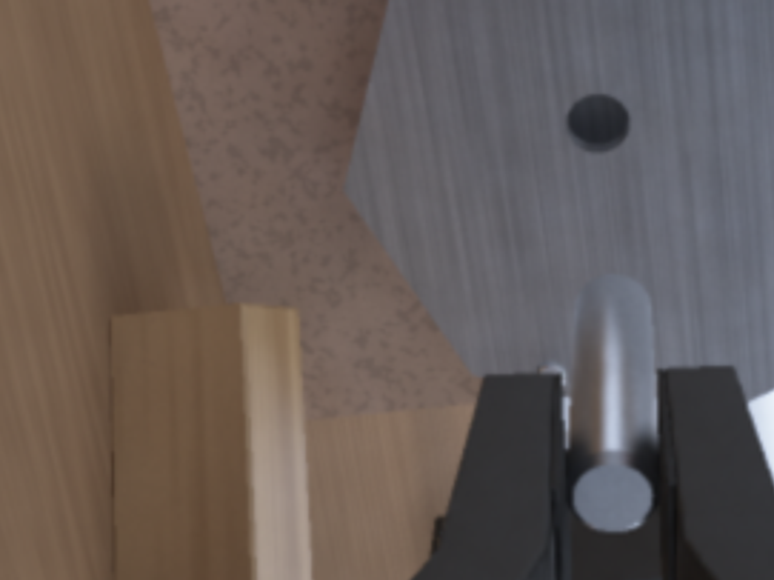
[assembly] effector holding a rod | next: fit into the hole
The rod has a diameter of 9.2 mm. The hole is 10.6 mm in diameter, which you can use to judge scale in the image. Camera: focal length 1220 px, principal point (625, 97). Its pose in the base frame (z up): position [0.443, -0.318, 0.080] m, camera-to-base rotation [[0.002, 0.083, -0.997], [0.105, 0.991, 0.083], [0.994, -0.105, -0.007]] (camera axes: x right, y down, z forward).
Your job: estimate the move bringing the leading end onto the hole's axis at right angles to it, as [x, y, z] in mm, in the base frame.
[0.1, -0.4, -1.1]

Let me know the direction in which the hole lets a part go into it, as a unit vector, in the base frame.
[-0.96, -0.29, 0.00]

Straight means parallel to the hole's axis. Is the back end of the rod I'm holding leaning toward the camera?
Yes.

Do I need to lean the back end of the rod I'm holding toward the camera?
No.

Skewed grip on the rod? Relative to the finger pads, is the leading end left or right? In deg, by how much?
right, 1°

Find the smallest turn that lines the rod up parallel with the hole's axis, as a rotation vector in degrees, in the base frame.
[0, -1, 2]

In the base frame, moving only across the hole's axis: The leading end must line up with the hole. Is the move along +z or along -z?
-z

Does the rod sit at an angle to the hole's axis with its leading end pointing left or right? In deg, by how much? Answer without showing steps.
right, 1°
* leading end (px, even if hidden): (612, 304)
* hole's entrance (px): (598, 123)
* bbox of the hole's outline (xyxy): [566, 93, 630, 153]
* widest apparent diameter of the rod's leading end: 60 px
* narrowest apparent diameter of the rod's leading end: 53 px
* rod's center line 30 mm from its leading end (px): (612, 455)
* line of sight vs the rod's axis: 29°
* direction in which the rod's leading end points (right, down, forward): [-0.01, -0.33, 0.94]
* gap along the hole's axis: 56.6 mm
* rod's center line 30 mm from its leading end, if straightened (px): (619, 462)
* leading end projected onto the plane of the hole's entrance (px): (605, 125)
